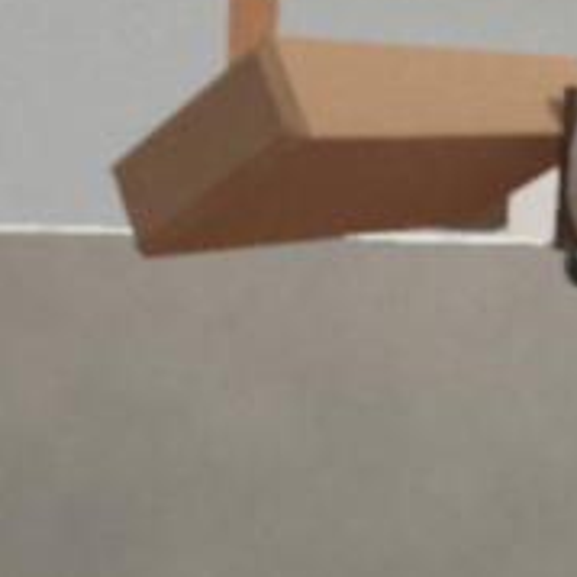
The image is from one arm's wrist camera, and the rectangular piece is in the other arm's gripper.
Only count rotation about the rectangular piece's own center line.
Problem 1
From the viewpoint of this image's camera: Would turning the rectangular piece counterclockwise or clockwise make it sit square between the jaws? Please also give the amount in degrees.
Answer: Clockwise, 30 degrees
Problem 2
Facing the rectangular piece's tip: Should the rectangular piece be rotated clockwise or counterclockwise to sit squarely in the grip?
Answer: Clockwise
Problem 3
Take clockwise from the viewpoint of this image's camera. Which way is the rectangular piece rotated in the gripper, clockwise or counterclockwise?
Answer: Counterclockwise
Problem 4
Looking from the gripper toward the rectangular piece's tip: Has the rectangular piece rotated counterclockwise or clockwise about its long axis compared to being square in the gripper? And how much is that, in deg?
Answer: Clockwise, 30 degrees
